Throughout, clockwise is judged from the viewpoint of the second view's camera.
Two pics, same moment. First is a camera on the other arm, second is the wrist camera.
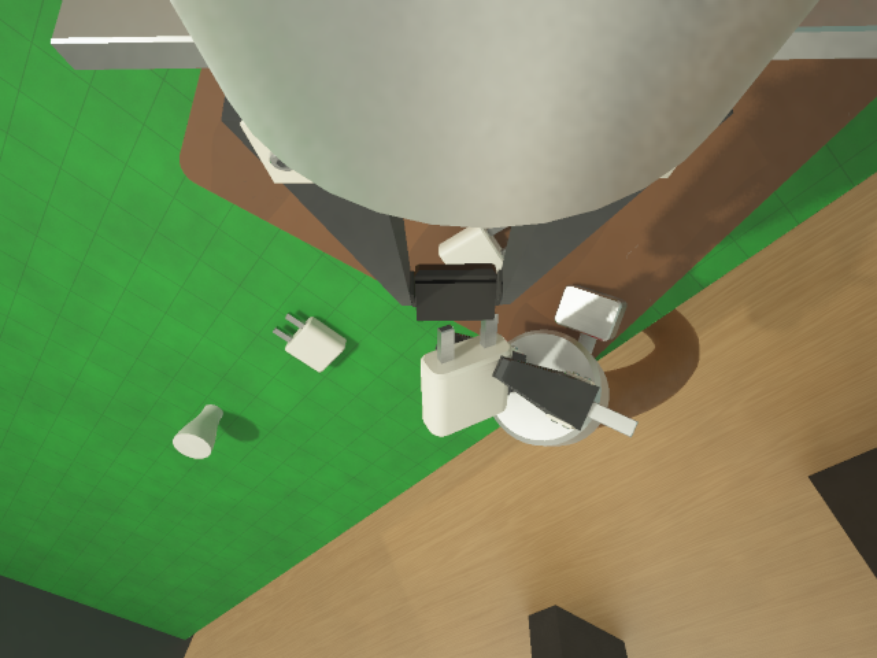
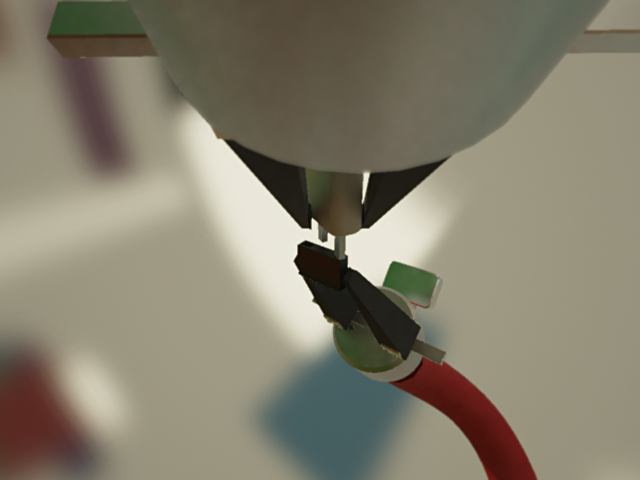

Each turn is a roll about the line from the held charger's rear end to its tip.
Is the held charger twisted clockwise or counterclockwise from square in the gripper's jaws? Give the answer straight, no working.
Counterclockwise

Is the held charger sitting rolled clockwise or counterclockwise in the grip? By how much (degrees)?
Counterclockwise, 25.8 degrees
